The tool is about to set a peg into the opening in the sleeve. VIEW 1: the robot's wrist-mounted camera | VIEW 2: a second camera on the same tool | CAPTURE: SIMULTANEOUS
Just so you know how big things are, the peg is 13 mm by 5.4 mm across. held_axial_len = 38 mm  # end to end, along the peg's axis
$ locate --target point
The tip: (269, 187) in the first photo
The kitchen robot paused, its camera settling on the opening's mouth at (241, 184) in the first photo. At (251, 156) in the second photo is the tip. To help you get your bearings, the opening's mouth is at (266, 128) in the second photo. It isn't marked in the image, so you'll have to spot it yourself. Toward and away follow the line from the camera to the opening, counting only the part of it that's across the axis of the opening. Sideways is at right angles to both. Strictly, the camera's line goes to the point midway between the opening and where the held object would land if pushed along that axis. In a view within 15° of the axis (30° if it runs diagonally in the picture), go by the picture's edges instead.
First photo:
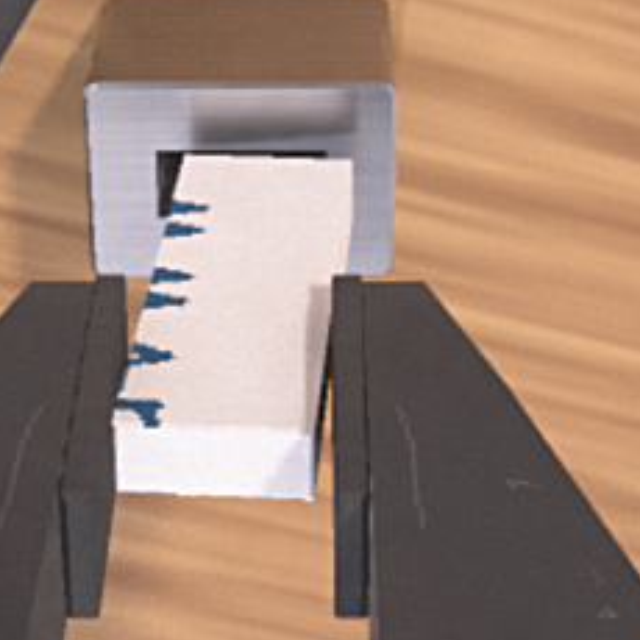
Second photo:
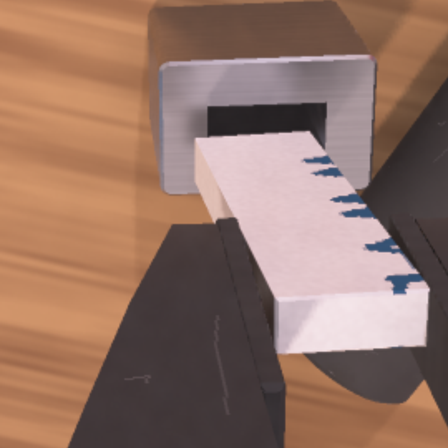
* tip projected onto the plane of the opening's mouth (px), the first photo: (270, 166)
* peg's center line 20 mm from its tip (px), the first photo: (242, 317)
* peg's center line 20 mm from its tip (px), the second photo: (296, 230)

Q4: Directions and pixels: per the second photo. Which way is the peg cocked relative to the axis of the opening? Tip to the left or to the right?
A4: left
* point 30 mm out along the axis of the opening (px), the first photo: (230, 365)

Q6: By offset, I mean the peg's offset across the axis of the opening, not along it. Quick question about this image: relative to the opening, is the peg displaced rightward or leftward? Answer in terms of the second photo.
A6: It's displaced leftward.
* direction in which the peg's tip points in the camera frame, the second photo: [-0.01, -0.29, 0.96]
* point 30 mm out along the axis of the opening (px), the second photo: (316, 256)
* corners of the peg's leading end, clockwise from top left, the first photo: (185, 153), (352, 159), (351, 220), (187, 214)
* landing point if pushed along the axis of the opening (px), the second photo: (246, 141)
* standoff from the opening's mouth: 4.0 mm
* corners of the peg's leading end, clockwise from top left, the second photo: (194, 137), (308, 130), (307, 174), (194, 181)

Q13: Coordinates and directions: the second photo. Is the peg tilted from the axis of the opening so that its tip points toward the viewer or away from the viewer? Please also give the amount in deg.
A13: 1.5° away

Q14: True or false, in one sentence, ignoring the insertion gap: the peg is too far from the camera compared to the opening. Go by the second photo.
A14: True, it is too far from the camera.
